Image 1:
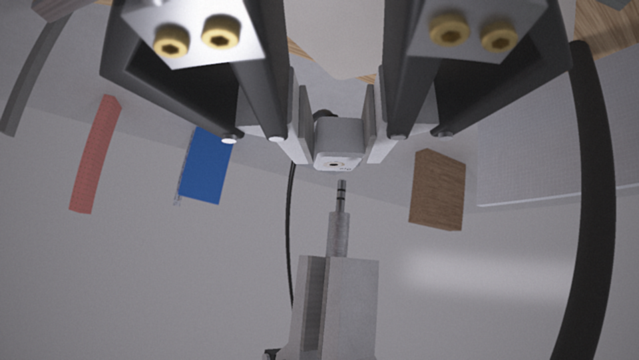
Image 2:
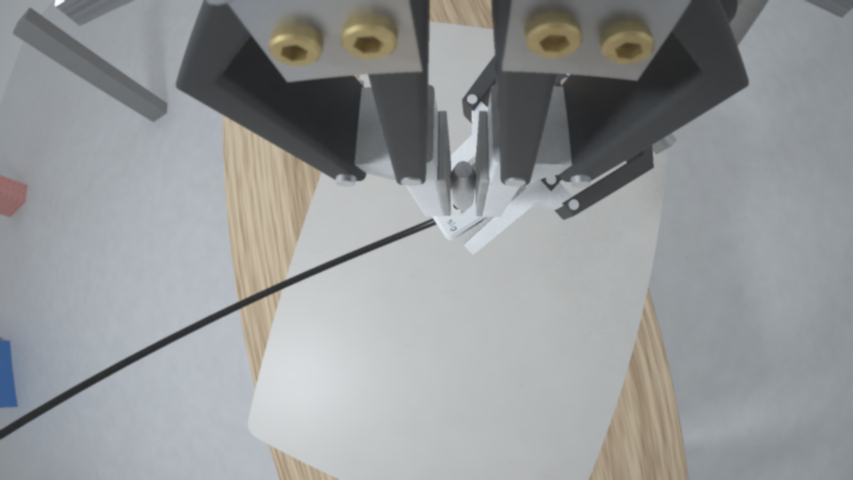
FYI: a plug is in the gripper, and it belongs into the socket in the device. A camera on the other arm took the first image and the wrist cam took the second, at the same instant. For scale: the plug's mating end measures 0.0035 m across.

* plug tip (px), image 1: (342, 179)
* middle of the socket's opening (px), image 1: (333, 164)
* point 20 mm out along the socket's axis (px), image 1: (334, 212)
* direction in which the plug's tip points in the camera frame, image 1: [0.09, -0.95, 0.28]
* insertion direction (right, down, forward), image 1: [0.00, -0.98, 0.22]
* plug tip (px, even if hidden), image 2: (463, 208)
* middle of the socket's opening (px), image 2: (457, 205)
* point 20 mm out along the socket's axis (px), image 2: (456, 197)
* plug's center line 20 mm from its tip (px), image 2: (463, 194)
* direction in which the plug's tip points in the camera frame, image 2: [0.09, 0.17, 0.98]
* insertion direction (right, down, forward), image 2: [0.09, 0.06, 0.99]
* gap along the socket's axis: 6.6 mm
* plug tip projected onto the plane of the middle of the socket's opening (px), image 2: (463, 210)
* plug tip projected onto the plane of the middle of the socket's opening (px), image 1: (341, 164)
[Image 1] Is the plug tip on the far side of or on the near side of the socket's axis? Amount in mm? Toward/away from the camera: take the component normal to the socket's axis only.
near side, 0.4 mm
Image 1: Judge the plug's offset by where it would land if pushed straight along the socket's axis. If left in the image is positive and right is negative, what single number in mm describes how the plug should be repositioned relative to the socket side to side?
+3.4 mm
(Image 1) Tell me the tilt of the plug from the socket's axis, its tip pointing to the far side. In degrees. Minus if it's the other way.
4
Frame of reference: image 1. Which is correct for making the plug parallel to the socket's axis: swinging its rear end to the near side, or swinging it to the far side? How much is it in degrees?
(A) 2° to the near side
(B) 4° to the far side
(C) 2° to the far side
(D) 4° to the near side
B
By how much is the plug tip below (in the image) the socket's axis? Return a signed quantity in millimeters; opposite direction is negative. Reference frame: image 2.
2.2
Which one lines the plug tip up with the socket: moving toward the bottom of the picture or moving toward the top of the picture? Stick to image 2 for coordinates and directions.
up
